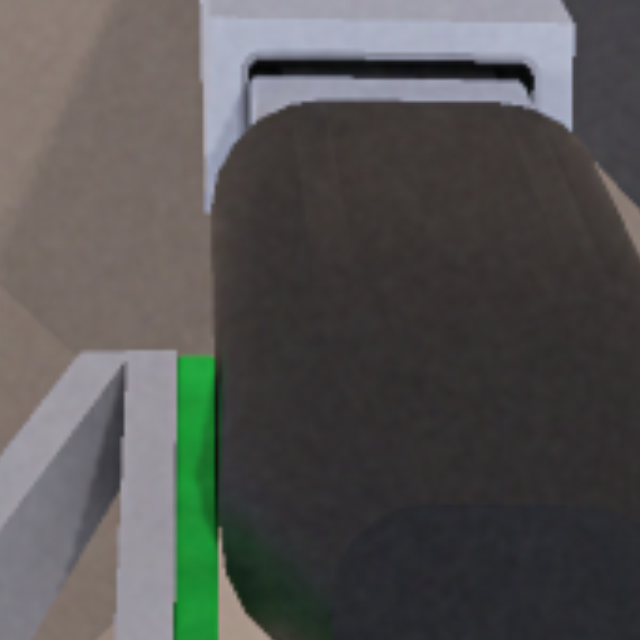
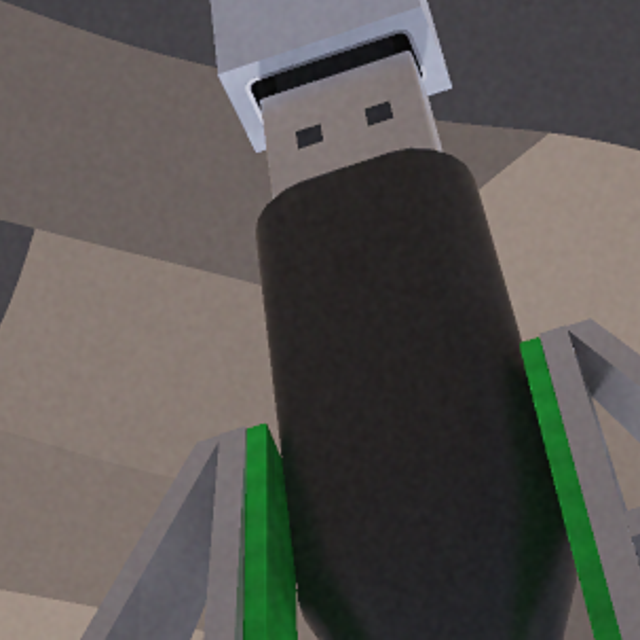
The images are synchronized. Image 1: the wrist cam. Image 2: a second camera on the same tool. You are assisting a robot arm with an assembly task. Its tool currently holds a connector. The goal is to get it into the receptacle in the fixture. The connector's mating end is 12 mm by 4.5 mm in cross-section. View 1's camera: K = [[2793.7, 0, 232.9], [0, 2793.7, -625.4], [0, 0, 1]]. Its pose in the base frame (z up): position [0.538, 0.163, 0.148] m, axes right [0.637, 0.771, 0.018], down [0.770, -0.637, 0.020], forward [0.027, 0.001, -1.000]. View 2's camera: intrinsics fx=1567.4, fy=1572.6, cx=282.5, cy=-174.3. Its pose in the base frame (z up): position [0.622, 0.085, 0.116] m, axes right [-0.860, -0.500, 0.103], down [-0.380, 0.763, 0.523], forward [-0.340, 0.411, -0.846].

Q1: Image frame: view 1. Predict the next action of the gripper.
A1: It's lined up and straight, so guide it straight in.
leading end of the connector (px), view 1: (386, 128)
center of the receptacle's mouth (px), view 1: (389, 117)
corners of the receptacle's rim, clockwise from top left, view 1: (248, 56), (534, 61), (531, 178), (245, 173)
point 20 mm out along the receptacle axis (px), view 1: (429, 271)
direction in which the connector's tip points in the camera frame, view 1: [-0.02, -0.02, 1.00]
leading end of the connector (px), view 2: (342, 93)
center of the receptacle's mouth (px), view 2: (336, 81)
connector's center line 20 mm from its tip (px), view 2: (384, 299)
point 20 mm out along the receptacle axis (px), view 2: (376, 283)
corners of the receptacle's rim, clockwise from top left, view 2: (247, 83), (405, 30), (424, 79), (269, 130)
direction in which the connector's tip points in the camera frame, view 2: [-0.10, -0.52, 0.85]
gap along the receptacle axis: 1.6 mm
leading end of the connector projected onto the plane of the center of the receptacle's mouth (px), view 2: (340, 80)
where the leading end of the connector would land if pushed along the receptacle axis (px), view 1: (383, 117)
